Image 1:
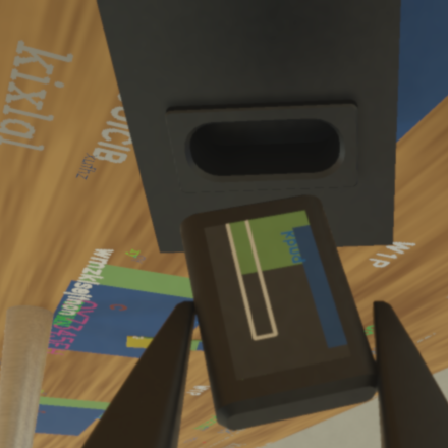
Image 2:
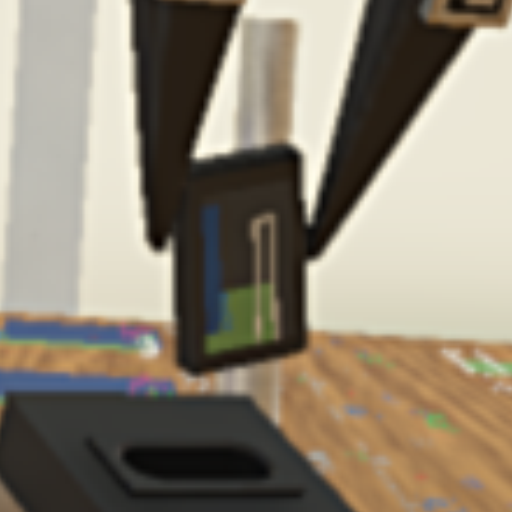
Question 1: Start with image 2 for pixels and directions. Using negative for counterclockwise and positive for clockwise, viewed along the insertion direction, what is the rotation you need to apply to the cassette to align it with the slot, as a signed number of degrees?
-3°

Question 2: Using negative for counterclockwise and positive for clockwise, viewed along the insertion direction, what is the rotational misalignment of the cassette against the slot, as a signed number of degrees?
+3°

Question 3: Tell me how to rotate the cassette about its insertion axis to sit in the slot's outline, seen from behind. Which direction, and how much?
Counterclockwise, 3 degrees

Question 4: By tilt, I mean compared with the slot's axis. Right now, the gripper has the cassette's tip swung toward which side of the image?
Right

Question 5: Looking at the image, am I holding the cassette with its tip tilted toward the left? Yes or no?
No

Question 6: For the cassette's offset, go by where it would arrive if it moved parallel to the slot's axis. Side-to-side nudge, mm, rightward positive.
-2.6 mm

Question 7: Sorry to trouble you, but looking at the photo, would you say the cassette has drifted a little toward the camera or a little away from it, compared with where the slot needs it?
toward

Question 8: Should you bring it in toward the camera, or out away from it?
Out away from it

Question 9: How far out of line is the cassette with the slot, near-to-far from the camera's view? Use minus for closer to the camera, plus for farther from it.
-1.3 mm
